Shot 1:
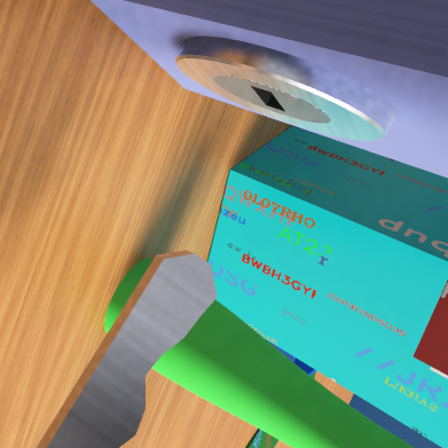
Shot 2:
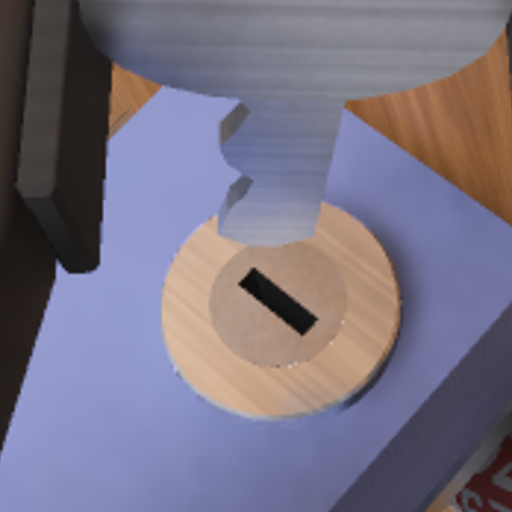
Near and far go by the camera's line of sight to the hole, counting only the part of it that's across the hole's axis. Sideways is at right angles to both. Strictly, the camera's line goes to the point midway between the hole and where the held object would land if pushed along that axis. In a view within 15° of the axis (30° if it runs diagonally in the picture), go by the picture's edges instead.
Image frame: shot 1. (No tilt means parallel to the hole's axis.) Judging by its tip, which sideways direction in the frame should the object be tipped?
Left
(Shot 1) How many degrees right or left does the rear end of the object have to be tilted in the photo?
4.2° right.
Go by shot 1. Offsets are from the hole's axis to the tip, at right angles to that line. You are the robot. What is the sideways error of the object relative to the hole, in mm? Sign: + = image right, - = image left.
+1 mm
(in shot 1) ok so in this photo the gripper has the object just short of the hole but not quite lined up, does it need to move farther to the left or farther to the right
farther to the left
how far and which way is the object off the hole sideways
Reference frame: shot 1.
1 mm right
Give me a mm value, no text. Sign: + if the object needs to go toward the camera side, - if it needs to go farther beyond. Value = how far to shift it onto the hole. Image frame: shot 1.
-4
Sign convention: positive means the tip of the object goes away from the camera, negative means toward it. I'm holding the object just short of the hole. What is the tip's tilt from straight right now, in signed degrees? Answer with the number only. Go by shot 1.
10.1
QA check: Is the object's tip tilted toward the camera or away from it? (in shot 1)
The tip is tilted 10.1° away from the camera.
